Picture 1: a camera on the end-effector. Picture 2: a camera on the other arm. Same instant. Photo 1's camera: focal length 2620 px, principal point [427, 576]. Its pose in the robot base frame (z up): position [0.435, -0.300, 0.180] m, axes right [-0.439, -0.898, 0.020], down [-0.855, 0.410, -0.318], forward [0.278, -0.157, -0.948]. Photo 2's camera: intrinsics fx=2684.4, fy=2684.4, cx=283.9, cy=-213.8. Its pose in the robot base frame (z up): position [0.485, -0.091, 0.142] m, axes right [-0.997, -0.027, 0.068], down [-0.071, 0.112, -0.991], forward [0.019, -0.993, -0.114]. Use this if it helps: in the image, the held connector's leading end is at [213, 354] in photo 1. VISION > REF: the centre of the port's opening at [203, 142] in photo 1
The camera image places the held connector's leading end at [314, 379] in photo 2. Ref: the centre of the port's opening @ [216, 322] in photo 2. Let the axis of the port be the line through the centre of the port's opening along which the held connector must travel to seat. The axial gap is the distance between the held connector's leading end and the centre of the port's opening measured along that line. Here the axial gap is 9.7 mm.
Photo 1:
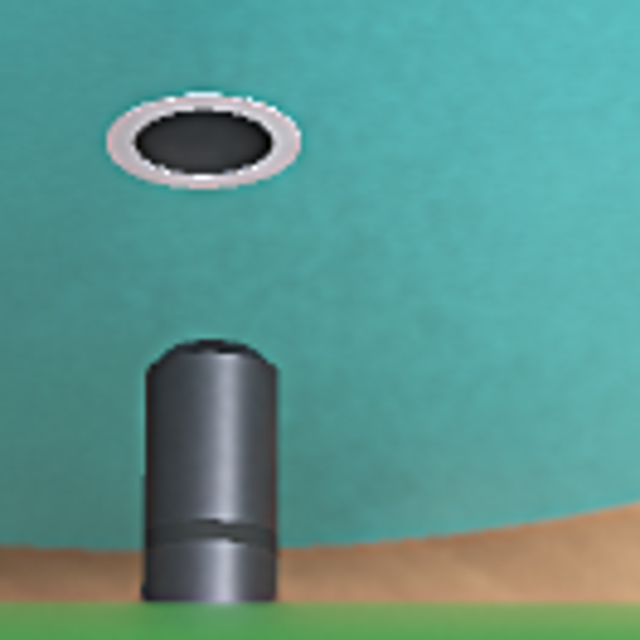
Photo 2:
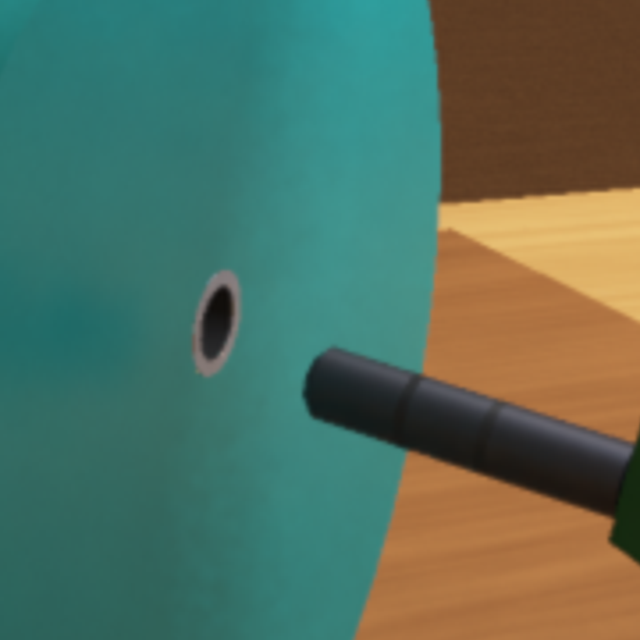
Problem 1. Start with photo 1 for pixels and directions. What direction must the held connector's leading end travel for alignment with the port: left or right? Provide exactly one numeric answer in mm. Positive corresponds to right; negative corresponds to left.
-0.3
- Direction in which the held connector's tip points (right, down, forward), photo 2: [-0.88, -0.19, 0.44]
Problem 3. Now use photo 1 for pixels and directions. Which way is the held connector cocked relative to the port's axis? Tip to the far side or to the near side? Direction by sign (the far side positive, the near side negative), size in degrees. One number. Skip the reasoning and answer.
-5
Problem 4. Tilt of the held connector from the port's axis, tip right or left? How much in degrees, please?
2° right
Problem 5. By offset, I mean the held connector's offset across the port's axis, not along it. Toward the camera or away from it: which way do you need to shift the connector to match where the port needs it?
Toward
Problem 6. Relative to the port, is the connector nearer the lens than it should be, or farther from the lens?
Farther
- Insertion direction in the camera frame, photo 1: [-0.04, -0.95, 0.32]
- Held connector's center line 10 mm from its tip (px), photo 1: [210, 557]
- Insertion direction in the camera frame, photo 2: [-0.90, -0.11, 0.41]
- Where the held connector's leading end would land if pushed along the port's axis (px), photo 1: [210, 173]
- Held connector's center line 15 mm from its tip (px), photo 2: [473, 431]
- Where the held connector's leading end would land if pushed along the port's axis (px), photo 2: [214, 357]
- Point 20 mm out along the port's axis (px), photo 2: [428, 368]
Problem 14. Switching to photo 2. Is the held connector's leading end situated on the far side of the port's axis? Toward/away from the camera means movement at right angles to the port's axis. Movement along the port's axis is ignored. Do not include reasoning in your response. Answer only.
Yes
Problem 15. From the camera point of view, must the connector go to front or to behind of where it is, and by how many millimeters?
To front, 1.2 mm
